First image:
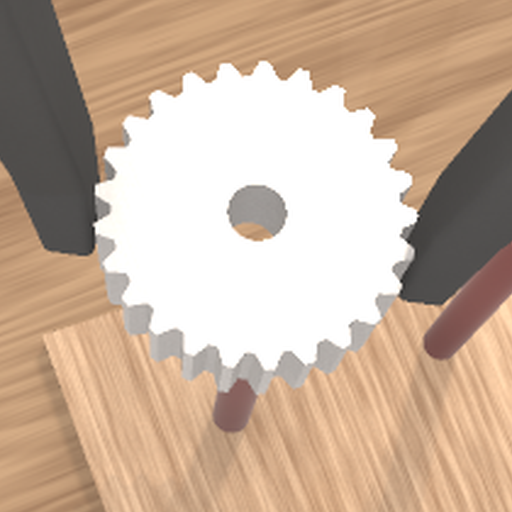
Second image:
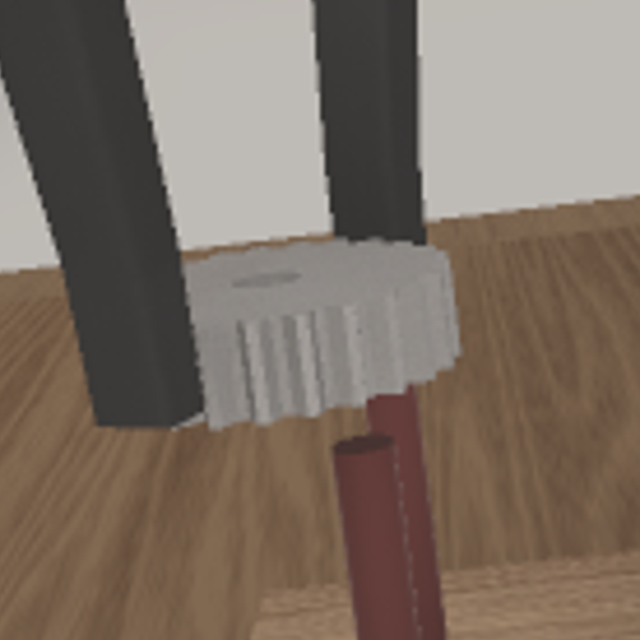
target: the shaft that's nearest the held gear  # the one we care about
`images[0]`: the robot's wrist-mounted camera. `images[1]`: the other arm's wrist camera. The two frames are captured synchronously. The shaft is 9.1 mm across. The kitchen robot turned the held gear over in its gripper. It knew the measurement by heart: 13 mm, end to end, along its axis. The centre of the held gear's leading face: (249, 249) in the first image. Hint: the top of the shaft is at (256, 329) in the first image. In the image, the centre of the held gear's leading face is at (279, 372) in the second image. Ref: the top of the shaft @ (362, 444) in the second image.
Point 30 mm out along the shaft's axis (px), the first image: (276, 260)
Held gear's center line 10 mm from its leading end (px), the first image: (255, 222)
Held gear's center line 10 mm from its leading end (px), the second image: (270, 303)
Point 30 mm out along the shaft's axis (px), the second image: (335, 237)
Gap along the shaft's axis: 11.4 mm
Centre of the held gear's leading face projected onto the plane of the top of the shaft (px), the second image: (290, 449)
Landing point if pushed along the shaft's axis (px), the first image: (243, 276)

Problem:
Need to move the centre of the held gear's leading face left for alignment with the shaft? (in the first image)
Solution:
No

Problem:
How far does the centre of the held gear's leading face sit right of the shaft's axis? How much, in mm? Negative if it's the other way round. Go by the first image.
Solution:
-4.7

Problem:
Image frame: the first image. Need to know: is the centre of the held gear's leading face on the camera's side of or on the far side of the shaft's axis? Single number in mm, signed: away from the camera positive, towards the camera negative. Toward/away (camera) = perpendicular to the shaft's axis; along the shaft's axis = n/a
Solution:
9.3

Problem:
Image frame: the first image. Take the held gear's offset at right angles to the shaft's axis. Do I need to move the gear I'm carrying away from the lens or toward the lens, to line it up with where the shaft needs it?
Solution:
I need to move it toward the lens.

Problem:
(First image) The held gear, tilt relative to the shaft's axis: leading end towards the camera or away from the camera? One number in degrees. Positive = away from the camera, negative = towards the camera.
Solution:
0.0
